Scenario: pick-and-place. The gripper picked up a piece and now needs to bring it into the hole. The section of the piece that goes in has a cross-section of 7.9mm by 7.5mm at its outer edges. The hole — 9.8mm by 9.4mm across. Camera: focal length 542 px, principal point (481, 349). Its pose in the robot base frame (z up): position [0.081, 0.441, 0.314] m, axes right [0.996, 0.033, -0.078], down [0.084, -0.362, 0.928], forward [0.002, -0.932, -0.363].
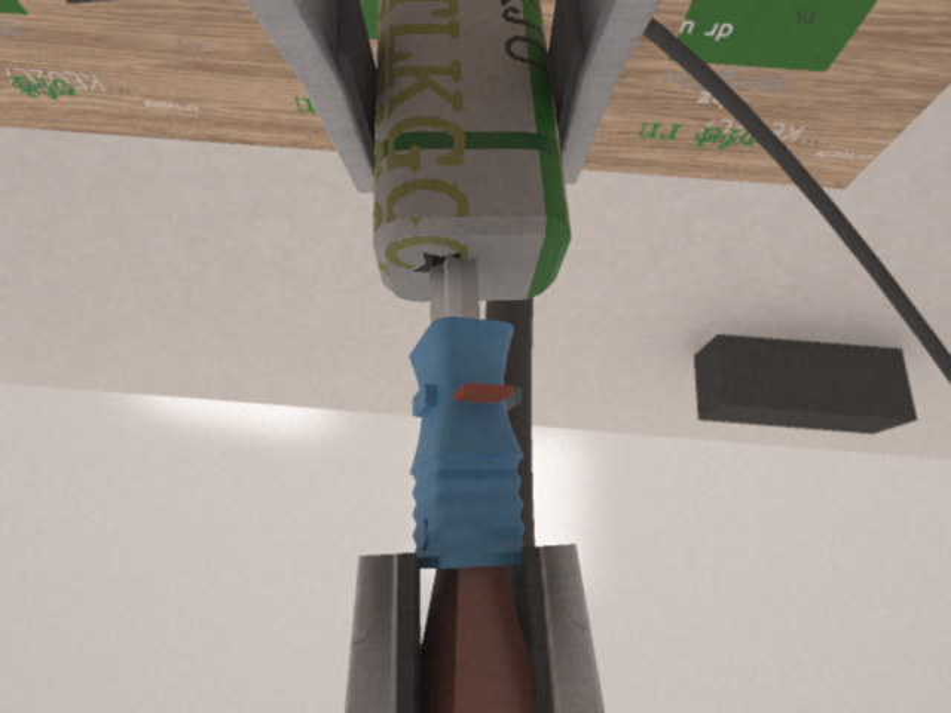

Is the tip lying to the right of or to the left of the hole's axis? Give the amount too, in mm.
right, 2.0 mm

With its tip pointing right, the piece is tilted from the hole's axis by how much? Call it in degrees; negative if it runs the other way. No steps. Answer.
0

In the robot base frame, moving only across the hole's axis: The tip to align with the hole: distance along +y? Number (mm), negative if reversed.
0.0

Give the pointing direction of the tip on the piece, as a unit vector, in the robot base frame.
[-0.13, 0.00, -0.99]

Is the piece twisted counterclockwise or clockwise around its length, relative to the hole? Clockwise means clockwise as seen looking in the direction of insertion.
clockwise

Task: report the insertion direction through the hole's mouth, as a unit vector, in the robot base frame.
[-0.13, 0.00, -0.99]

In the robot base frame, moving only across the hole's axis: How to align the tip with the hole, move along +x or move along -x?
-x

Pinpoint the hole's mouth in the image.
(442, 265)

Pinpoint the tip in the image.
(455, 266)

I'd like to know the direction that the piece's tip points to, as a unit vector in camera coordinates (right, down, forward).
[-0.05, -0.93, 0.36]

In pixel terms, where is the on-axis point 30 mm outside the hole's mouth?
(448, 453)

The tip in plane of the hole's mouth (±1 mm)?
yes

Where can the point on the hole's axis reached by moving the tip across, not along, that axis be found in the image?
(442, 266)

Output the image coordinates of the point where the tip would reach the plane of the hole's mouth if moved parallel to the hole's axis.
(455, 265)

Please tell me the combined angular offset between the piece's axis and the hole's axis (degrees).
0°
